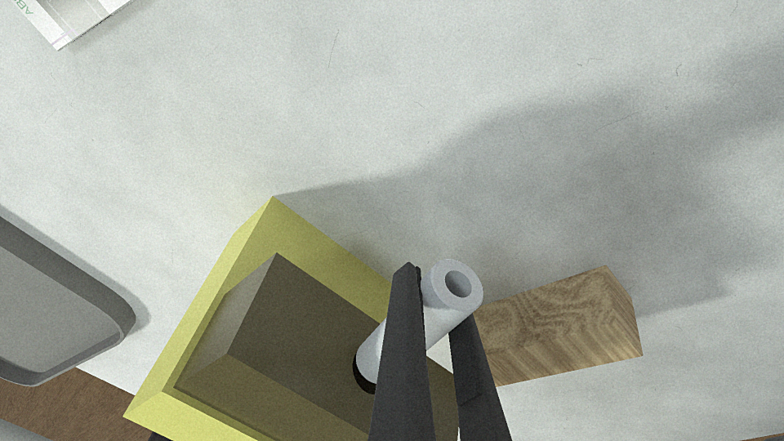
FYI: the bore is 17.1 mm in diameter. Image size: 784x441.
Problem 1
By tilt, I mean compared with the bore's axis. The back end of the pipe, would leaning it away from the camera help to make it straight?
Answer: Yes
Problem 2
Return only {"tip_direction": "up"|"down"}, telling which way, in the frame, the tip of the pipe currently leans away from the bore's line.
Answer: {"tip_direction": "down"}
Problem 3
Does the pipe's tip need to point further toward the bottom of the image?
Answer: No
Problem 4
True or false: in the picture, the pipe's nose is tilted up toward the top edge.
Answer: False
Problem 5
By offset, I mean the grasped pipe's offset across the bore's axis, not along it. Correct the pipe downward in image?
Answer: Yes
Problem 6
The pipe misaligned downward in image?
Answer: No
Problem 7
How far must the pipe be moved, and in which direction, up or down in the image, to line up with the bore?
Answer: 2.1 mm down
